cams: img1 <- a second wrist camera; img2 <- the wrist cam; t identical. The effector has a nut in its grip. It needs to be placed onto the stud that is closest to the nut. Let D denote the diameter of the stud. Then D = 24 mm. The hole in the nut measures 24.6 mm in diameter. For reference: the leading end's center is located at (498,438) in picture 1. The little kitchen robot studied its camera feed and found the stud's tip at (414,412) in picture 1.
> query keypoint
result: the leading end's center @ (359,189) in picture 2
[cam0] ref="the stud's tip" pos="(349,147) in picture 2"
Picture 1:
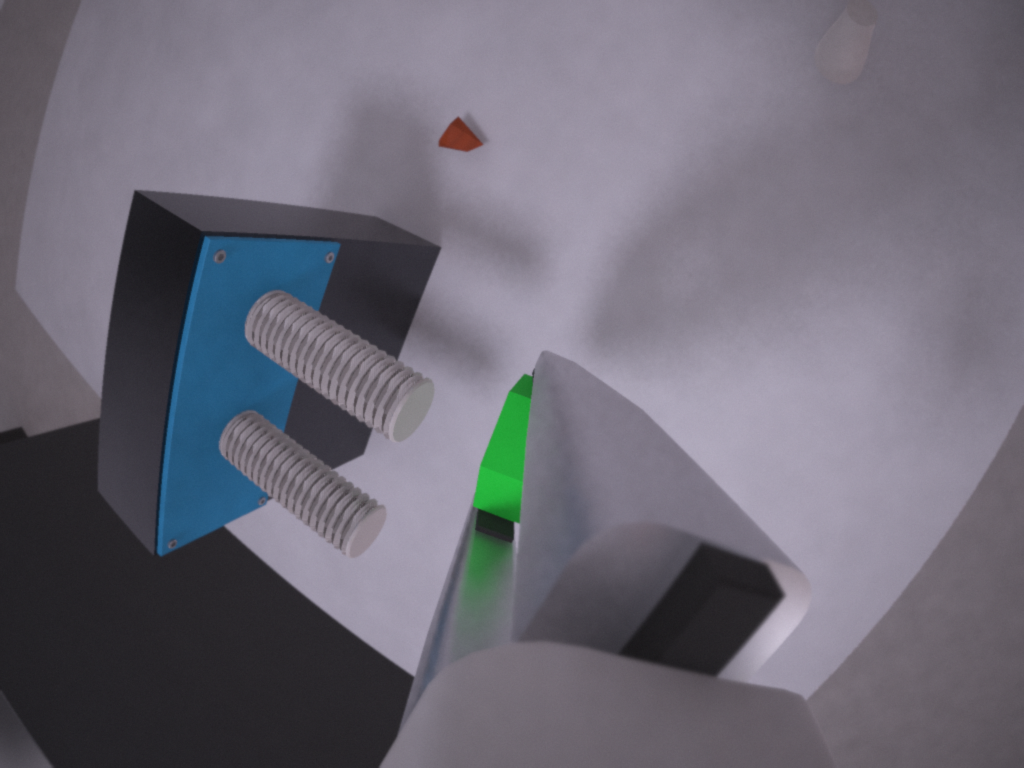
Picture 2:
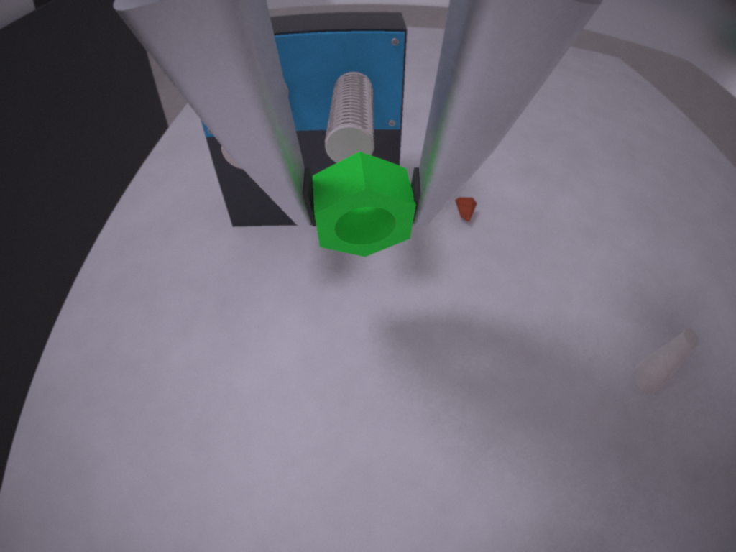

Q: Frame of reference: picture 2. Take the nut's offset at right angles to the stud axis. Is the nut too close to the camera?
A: No.
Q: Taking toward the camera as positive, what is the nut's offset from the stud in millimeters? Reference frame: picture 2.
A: -4.0 mm
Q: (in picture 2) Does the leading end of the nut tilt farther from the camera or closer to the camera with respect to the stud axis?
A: Closer
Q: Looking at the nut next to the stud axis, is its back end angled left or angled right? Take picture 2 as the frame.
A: Right
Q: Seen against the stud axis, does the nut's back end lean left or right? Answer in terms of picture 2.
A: Right
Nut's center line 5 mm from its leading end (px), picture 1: (513,444)
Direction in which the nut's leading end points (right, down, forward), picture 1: [-0.93, -0.34, 0.12]
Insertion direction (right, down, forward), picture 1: [-0.85, -0.48, 0.24]
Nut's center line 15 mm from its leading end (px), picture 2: (363,216)
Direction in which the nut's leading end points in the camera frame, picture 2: [-0.12, -0.86, 0.50]
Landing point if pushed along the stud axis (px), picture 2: (360,154)
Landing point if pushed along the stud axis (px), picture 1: (426,395)
